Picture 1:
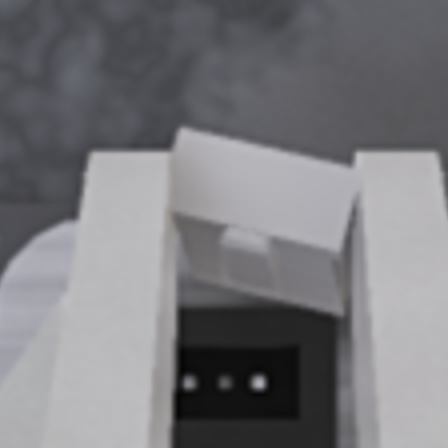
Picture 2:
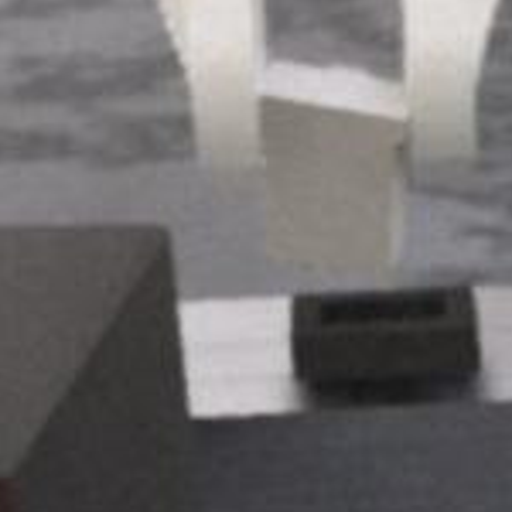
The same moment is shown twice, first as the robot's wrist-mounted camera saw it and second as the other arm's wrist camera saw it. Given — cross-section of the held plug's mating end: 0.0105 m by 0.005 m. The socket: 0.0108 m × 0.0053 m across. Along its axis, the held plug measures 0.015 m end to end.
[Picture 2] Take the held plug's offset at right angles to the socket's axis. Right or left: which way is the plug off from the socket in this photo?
It's off to the left.

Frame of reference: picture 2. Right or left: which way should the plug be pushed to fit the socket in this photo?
It should be pushed to the right.

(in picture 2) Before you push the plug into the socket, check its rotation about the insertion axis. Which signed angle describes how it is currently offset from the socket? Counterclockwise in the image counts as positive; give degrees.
-15°

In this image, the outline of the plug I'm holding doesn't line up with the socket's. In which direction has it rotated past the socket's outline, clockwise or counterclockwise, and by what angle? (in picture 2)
Clockwise, 15°.

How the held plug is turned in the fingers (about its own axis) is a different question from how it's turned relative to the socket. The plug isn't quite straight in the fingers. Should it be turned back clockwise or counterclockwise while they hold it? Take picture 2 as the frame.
It should be turned back counterclockwise, 16 degrees.

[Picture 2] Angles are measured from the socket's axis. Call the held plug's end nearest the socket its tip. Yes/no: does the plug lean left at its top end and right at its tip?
no

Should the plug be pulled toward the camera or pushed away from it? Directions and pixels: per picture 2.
pushed

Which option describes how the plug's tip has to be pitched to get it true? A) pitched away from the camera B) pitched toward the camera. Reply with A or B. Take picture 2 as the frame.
B

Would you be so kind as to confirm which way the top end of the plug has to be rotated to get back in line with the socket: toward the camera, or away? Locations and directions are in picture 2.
Away
